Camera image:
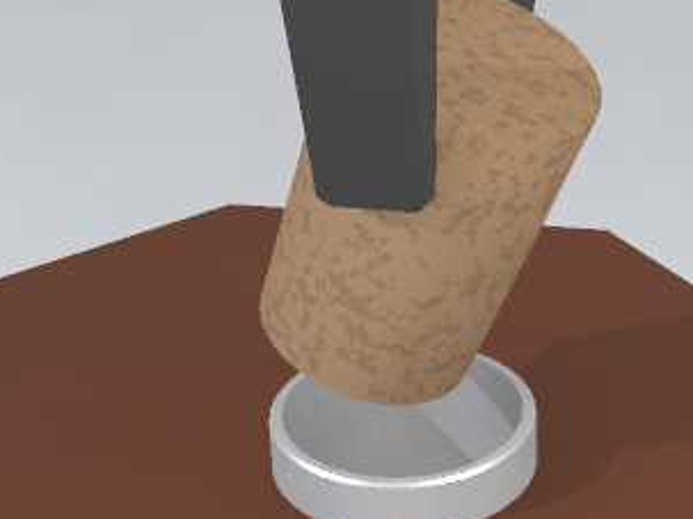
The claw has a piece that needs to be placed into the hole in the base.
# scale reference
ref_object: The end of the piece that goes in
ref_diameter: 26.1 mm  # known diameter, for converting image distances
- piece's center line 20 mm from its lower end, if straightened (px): [357, 166]
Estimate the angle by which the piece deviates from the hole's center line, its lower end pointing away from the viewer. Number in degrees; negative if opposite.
9
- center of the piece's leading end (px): [365, 330]
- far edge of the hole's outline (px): [398, 347]
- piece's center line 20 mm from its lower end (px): [421, 187]
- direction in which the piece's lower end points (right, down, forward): [-0.27, 0.69, 0.67]
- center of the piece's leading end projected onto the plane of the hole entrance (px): [368, 395]
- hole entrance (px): [401, 409]
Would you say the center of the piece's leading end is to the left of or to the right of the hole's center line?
left
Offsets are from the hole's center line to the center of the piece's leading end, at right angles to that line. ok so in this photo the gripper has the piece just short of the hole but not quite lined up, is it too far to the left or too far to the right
too far to the left
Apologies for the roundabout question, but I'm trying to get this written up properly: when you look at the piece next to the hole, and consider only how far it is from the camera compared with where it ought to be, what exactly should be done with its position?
Move it closer to the camera
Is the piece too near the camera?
No
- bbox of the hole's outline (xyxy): [281, 347, 522, 477]
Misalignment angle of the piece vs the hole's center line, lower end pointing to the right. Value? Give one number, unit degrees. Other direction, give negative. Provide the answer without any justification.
-19
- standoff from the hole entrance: 8.5 mm
